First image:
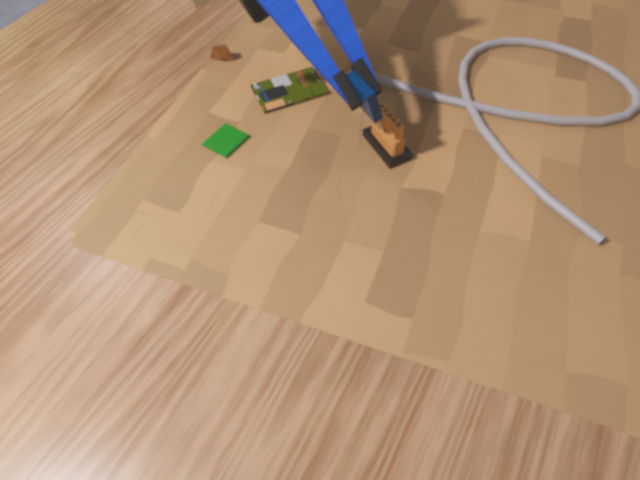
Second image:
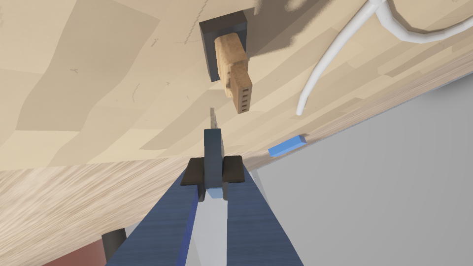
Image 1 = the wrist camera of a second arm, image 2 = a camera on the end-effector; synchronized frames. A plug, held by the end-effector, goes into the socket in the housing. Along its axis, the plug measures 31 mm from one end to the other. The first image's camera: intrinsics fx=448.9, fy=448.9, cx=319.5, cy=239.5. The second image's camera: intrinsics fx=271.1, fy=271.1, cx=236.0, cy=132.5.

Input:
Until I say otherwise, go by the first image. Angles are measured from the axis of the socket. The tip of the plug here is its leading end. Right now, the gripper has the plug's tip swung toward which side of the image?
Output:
Right
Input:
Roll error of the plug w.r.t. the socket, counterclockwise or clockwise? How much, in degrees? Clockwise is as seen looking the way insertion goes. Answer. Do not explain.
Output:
0 degrees
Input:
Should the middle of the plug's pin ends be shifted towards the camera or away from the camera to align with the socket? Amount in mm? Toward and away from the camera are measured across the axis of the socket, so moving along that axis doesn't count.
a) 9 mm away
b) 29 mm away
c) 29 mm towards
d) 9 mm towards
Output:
a
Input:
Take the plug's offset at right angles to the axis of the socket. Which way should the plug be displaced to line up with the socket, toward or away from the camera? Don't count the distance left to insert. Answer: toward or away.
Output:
away
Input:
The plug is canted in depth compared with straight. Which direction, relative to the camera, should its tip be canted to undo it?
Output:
Toward the camera
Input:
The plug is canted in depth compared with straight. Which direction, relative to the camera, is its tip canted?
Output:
Away from the camera
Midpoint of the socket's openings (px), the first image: (390, 114)
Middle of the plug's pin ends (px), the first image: (371, 119)
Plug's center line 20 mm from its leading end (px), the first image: (364, 97)
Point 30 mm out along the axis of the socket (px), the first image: (394, 75)
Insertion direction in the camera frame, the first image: [0.05, 0.56, 0.83]
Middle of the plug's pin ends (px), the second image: (214, 118)
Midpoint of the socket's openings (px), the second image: (244, 101)
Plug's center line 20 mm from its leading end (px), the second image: (215, 165)
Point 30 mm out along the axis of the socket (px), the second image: (270, 167)
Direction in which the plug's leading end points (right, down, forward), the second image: [-0.05, -0.94, 0.35]
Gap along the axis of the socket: 3 mm
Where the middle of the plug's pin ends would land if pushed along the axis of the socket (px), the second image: (212, 112)
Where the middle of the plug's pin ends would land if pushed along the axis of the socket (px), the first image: (371, 123)
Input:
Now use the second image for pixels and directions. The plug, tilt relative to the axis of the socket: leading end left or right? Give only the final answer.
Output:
Right
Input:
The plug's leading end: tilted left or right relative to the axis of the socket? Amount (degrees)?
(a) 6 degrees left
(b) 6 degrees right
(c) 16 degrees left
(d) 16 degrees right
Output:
d
